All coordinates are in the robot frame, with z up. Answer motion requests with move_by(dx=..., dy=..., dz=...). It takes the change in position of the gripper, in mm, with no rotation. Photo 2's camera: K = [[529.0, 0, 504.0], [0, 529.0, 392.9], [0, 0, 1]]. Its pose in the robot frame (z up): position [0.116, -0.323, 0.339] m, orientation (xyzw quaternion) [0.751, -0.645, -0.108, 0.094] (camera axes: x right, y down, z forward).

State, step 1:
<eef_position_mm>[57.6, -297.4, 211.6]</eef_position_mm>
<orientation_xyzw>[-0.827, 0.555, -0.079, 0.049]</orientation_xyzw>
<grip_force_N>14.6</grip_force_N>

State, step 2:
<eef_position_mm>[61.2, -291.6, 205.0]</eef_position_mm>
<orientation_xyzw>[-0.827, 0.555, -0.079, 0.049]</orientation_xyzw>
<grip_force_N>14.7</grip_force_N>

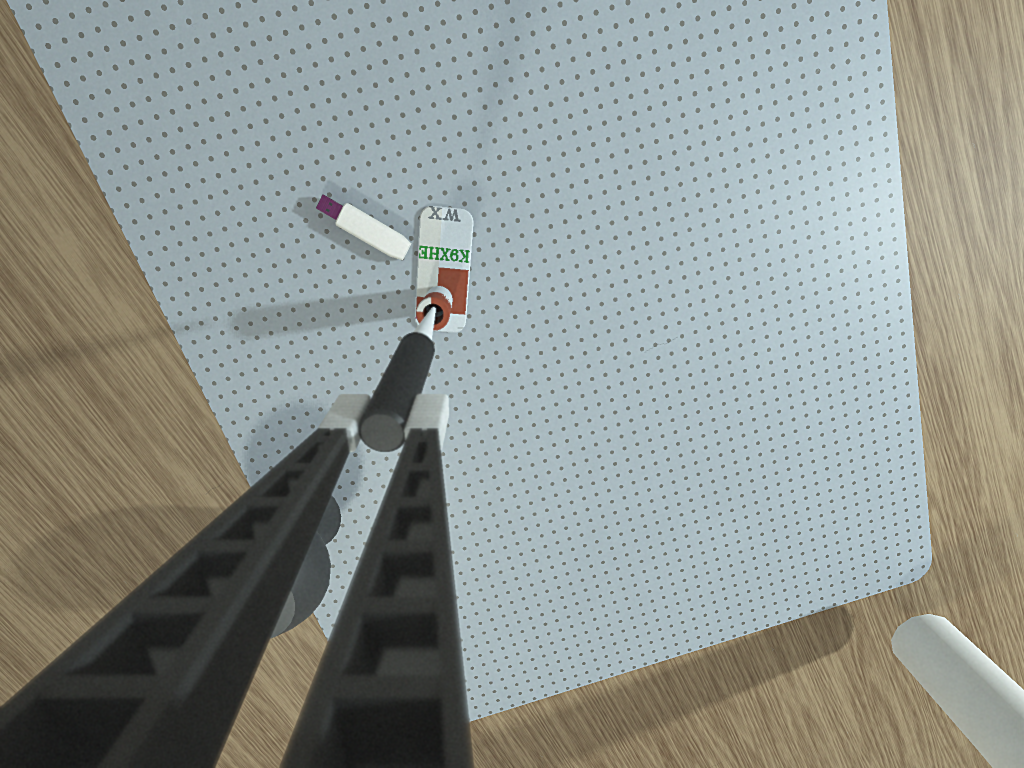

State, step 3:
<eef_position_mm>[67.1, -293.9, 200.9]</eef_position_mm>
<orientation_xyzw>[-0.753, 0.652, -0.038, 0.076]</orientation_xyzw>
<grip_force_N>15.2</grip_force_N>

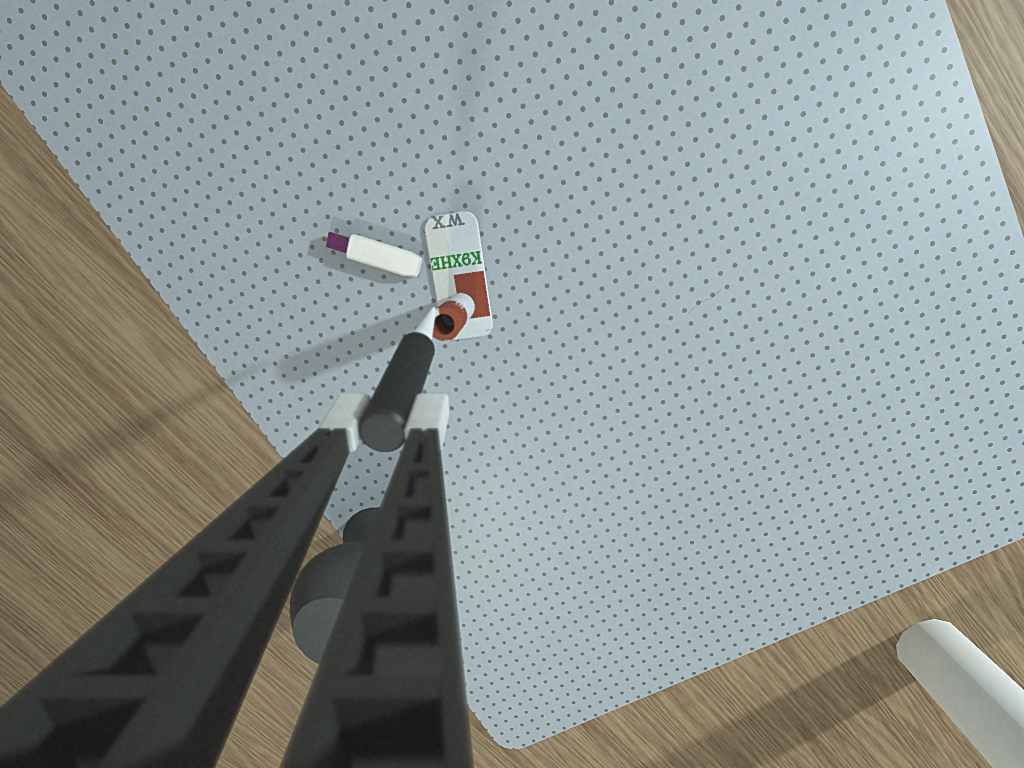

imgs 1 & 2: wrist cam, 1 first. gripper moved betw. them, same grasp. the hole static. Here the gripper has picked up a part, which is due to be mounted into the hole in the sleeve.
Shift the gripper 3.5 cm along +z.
move_by(dx=0.0, dy=0.0, dz=35.0)
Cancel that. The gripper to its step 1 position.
move_by(dx=-9.5, dy=-3.5, dz=10.7)
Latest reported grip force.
15.2 N
